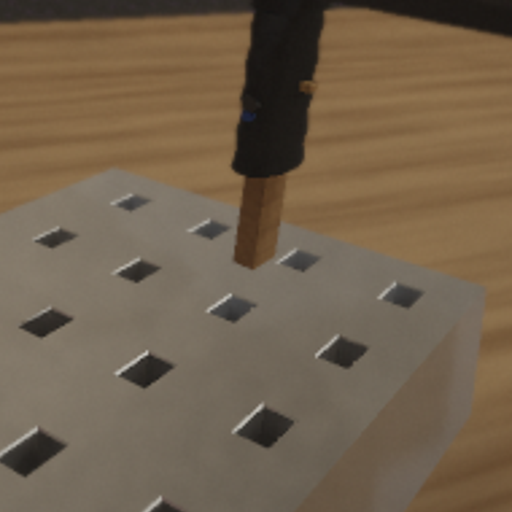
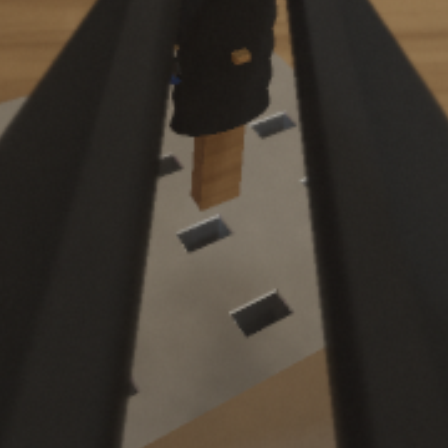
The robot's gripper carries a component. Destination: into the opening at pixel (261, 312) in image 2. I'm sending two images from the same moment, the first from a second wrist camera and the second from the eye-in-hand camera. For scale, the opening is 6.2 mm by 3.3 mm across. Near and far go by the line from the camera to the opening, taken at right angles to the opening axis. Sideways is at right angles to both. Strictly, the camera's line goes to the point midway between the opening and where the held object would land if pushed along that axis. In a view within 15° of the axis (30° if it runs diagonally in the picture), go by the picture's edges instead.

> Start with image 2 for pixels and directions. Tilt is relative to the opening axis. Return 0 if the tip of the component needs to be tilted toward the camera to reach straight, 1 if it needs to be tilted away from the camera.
0

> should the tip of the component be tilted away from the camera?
no

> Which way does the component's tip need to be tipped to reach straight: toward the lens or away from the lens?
Toward the lens, by 3°.

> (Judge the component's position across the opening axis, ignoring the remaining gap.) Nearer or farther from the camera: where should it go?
nearer

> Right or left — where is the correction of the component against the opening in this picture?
Right
